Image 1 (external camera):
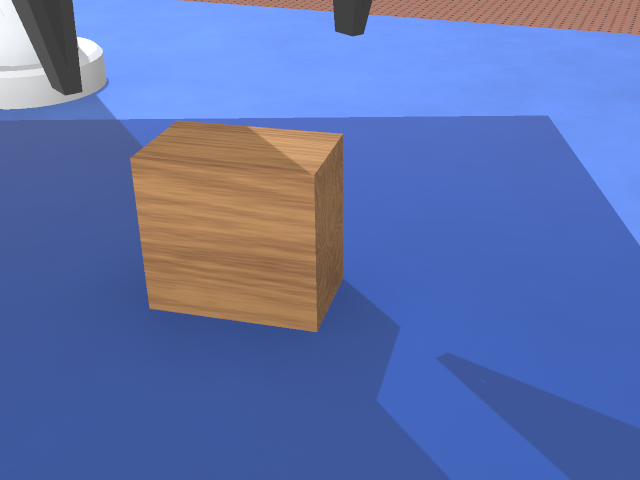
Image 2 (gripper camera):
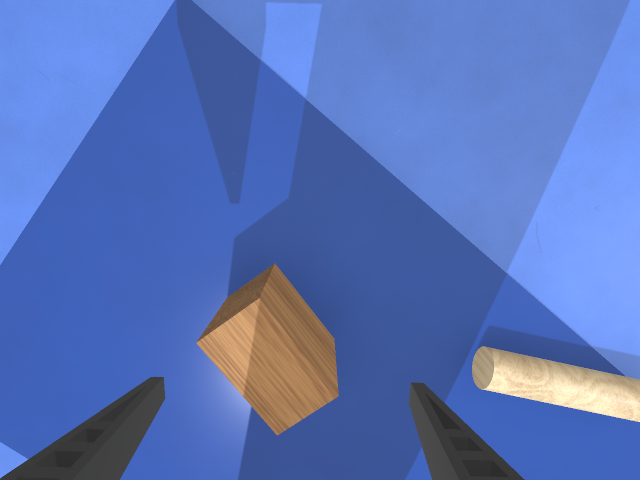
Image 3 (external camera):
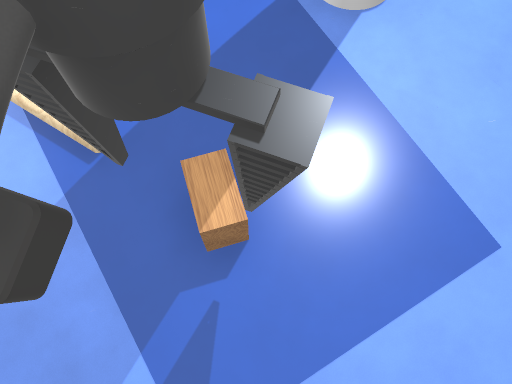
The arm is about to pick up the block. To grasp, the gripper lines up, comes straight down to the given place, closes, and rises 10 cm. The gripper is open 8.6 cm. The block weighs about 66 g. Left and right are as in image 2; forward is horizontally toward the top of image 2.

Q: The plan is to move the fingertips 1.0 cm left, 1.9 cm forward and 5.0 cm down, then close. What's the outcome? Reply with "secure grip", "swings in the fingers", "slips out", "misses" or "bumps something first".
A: slips out

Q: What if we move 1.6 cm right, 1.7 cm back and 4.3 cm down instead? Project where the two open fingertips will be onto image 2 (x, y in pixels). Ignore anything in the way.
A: (239, 365) and (420, 369)

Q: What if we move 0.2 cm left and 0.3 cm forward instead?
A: (157, 379) and (403, 385)
